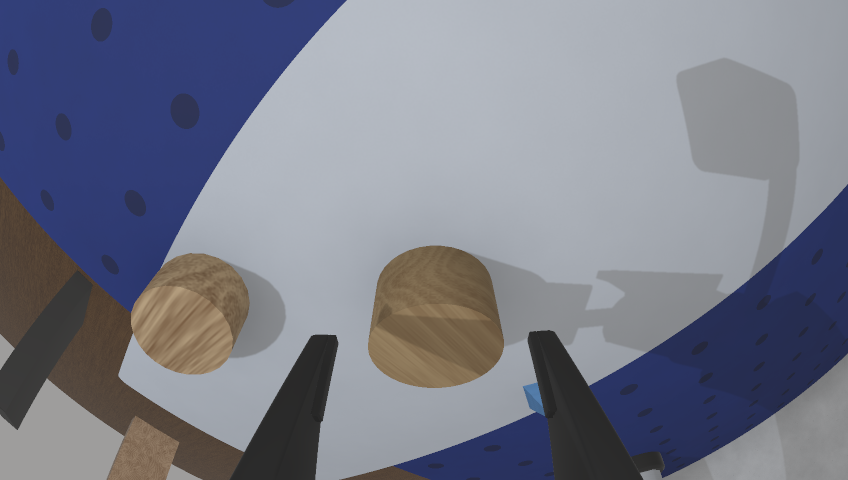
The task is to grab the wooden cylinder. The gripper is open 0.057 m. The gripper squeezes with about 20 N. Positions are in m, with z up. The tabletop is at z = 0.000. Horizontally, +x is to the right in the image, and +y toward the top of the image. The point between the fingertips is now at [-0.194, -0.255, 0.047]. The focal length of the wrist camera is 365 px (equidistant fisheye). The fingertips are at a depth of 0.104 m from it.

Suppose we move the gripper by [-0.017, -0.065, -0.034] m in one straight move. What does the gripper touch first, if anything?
The wooden cylinder
